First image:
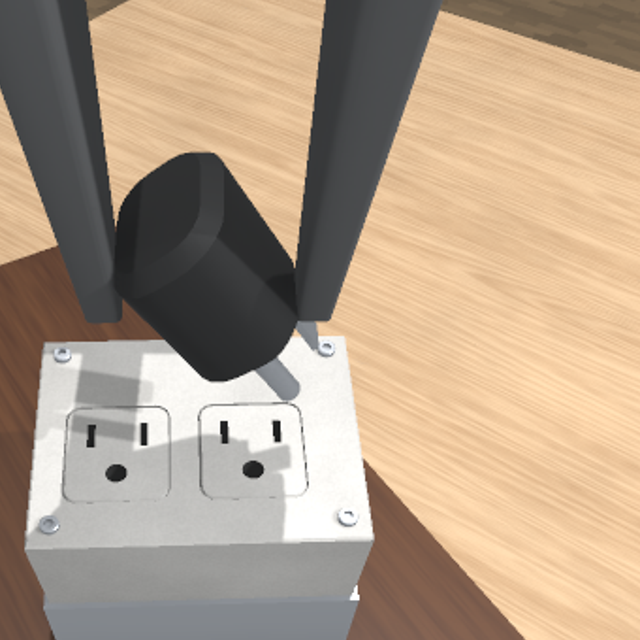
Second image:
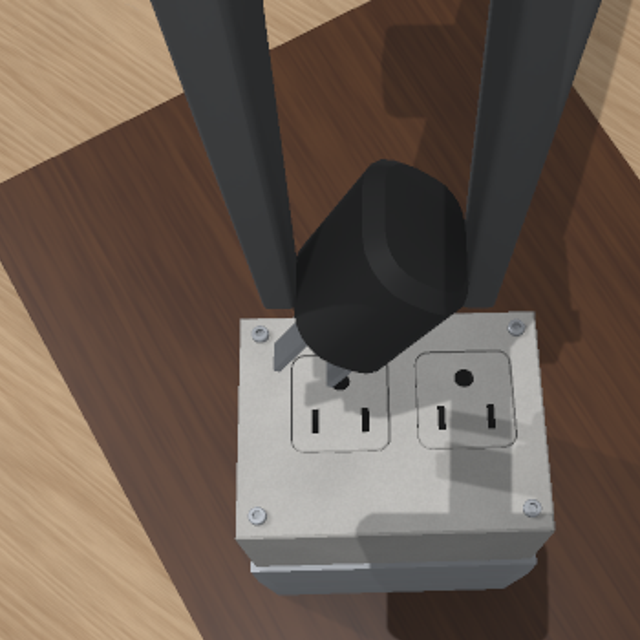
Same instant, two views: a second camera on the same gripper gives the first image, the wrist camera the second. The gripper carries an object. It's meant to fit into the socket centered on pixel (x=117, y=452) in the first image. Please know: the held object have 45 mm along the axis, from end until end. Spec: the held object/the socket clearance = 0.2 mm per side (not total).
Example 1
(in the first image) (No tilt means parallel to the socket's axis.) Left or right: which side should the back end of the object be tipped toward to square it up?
Right
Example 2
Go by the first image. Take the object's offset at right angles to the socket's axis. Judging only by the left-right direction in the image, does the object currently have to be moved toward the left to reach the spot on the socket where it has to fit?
Yes
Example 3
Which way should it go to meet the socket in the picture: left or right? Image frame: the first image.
Left
